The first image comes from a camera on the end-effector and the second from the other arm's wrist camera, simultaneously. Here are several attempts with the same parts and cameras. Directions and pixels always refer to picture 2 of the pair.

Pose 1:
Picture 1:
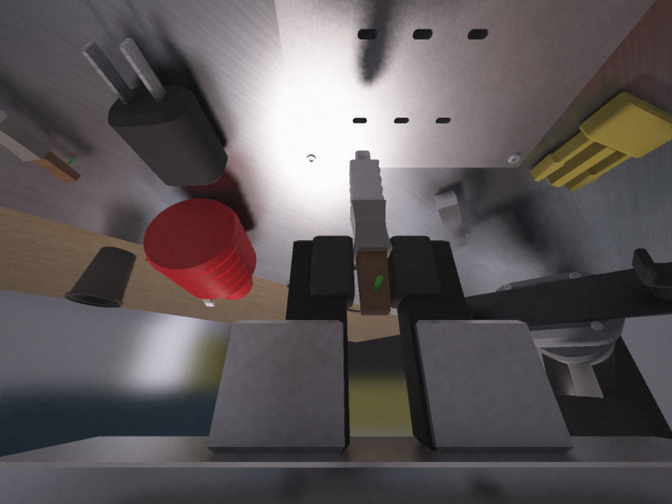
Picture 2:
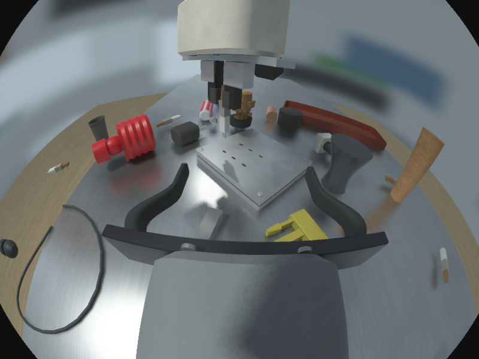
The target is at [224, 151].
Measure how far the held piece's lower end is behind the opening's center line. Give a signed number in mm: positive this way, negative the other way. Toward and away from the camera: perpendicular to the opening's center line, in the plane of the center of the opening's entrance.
0.0
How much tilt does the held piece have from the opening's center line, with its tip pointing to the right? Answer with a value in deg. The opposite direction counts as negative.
0
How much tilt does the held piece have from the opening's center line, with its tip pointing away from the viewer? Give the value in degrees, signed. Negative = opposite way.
0
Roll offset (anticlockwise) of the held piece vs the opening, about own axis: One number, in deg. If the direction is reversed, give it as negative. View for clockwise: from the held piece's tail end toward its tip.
0
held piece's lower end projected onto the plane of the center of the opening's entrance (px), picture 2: [224, 151]

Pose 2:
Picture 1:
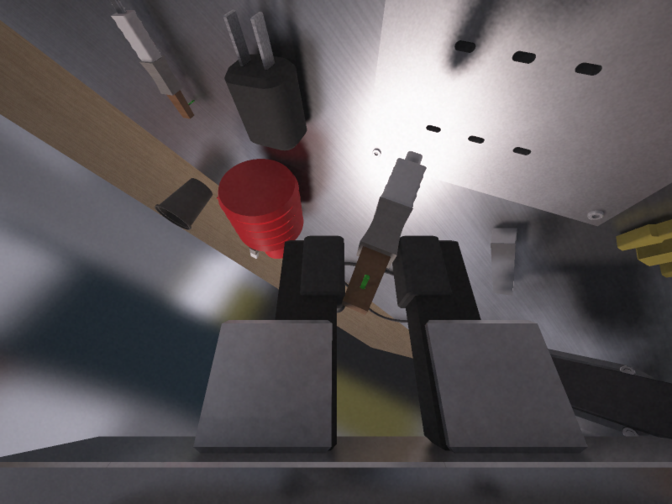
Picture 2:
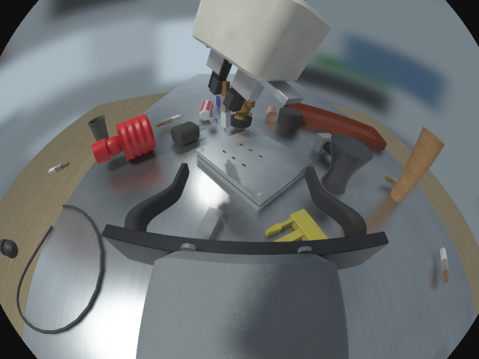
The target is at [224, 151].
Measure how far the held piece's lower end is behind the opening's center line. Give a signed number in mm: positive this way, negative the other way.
4.7
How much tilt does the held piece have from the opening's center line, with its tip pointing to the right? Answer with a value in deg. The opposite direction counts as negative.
1
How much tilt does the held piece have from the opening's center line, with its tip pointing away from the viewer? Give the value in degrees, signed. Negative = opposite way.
1
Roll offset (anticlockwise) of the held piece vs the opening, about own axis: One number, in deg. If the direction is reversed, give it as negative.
-3
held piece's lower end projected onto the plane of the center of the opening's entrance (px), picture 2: [225, 149]

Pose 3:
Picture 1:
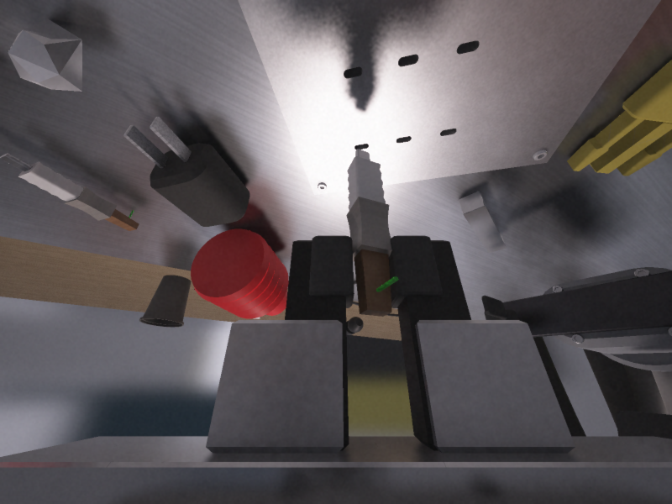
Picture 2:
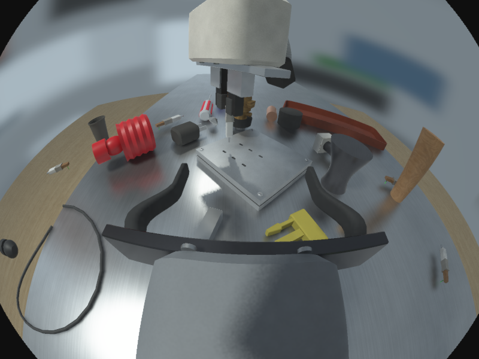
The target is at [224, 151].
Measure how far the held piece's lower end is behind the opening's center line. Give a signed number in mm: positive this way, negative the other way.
3.8
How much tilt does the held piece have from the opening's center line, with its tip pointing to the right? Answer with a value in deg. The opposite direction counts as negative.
0
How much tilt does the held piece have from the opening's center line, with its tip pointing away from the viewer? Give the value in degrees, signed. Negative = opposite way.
0
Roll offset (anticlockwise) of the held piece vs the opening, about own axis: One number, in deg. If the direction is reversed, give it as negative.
-31
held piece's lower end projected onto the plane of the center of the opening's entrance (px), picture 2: [228, 149]

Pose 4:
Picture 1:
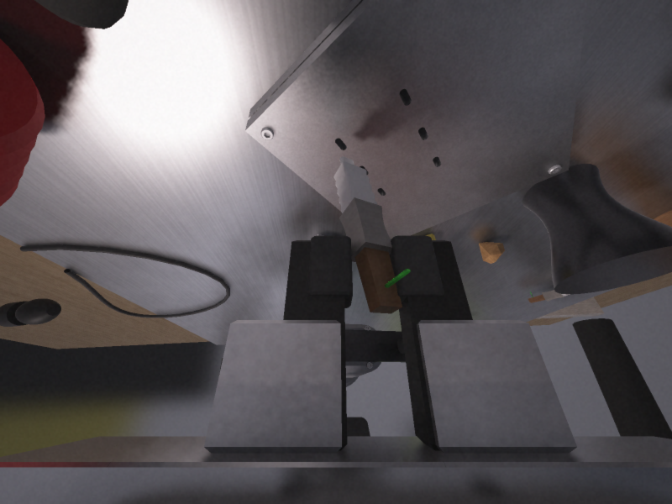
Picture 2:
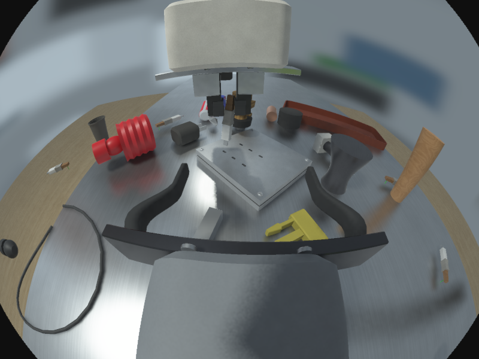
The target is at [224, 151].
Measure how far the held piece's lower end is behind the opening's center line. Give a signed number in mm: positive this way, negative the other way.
-0.3
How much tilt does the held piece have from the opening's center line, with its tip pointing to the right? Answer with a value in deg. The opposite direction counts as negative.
-5
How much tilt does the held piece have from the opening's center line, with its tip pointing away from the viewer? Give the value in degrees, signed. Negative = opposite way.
-3
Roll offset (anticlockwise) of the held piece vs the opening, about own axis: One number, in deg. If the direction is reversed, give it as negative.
24
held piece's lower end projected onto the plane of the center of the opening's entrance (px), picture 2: [225, 151]
